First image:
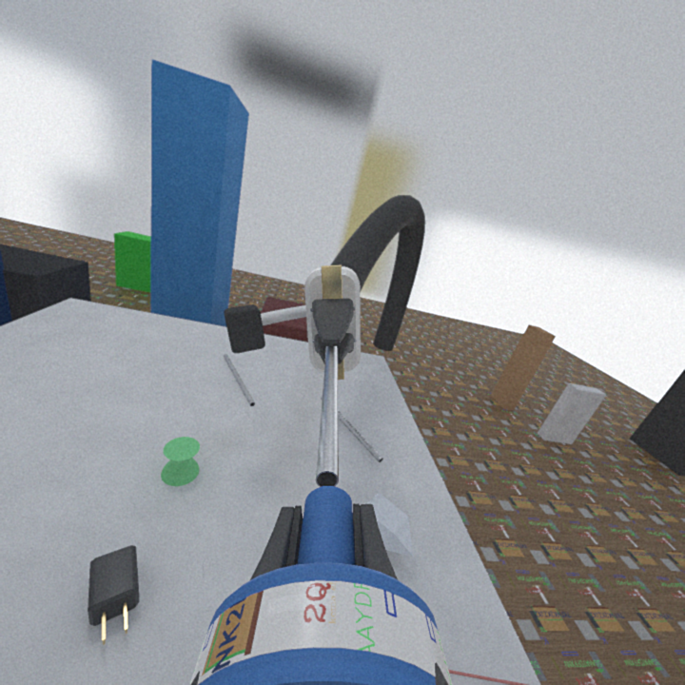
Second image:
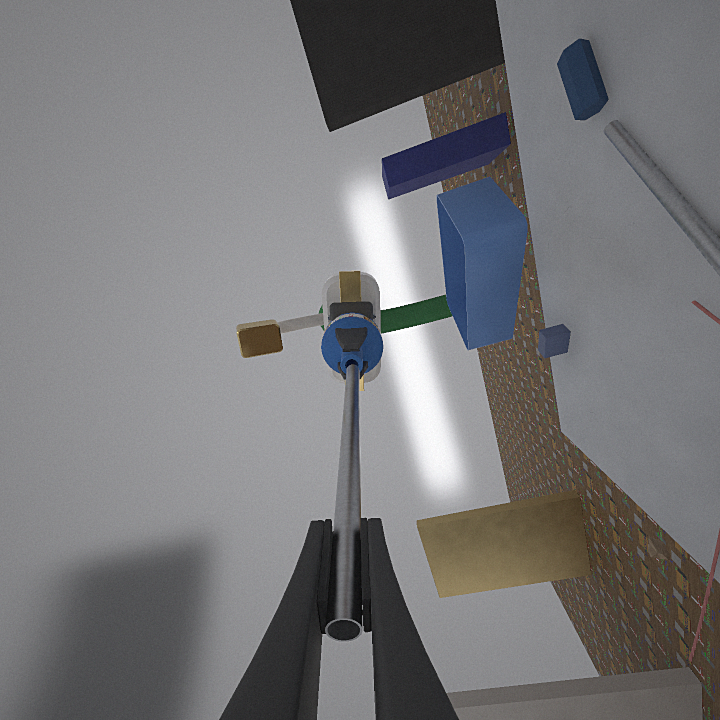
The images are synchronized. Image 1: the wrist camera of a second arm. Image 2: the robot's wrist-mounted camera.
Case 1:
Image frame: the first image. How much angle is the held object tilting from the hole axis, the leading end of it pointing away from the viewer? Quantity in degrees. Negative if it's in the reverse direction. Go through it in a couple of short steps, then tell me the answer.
Leading end at [327, 480]
50 mm back along its center line: [329, 409]
If it were straight, that would be at [330, 410]
The difference has a component of 0.3 px toward the viewer
At about 1.56 px/mm, that's 0.3 / 1.56 = 0.2 mm
Its rear end leans asin(0.2 / 50) = 0° that way
Answer: 0
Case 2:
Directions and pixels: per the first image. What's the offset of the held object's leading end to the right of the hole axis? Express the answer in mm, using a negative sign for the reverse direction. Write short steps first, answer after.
Leading end at [327, 480], hole at [328, 503]
Gap along the axis ≈ 11.8 mm
Pushed straight in, it lands at [326, 505]
Its miss has a component of 2.4 px to the left
Scale that way ≈ 2.78 px/mm
Offset = 2.4 / 2.78 = 0.9 mm
Answer: -0.9
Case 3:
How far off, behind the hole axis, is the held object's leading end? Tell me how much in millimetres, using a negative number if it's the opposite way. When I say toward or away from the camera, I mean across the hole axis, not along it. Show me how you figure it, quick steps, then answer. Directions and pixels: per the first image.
The first image: leading end at [327, 480], hole at [328, 503]
The second image: leading end at [352, 370], hole at [351, 365]
Let g be the gap along the axis, d the offset away from the first image's camera, and s the offset to the right in the first image
s ≈ -0.8 mm
In the first image it looks 8.1 mm out along the axis: 0.75 g - 0.67 d = 8.1
In the second image it looks 0.9 mm across the axis (right is positive): 0.99 d + 0.14 s = 0.9
Solving: g = 11.7 mm, d = 1.0 mm
Answer: 1.0
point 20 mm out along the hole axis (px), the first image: [329, 463]
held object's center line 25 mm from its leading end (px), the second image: [352, 385]
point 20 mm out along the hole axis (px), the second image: [351, 376]
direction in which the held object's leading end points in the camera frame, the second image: [-0.01, -0.36, 0.93]
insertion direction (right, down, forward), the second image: [-0.01, -0.37, 0.93]
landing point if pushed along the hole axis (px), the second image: [353, 364]
